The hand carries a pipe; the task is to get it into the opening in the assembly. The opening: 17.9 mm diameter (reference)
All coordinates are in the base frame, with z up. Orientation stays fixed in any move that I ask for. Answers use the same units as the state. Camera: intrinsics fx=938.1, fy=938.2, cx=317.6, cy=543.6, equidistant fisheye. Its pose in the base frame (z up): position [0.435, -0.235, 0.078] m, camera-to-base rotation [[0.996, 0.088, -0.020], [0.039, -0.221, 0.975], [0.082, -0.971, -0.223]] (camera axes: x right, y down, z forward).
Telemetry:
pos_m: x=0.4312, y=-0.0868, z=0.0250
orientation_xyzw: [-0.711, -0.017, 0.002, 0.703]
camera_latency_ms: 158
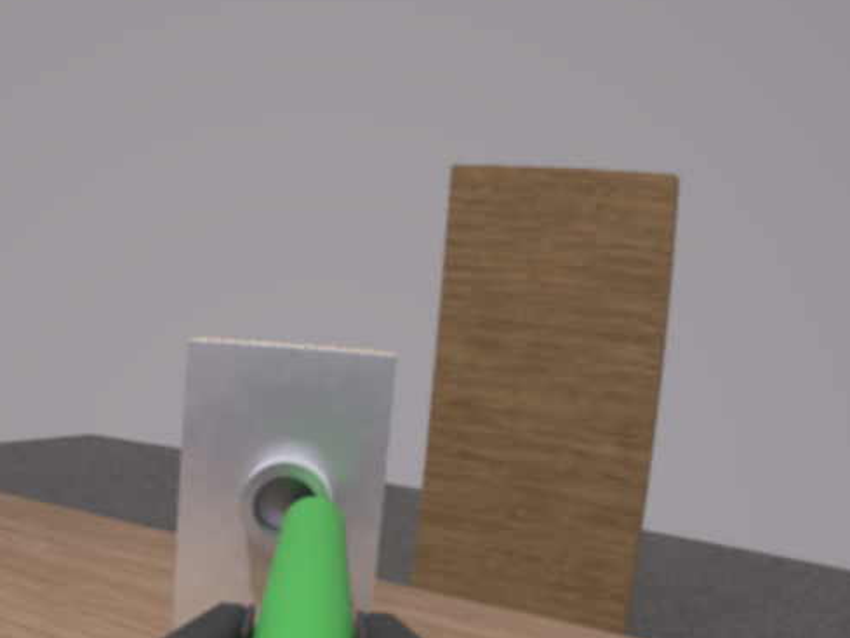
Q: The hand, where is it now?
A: x=0.4312, y=-0.0868, z=0.0250

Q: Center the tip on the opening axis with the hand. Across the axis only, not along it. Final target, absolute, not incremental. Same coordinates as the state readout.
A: x=0.4232, y=-0.0870, z=0.0293

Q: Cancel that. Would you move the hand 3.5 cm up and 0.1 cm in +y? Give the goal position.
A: x=0.4312, y=-0.0858, z=0.0600
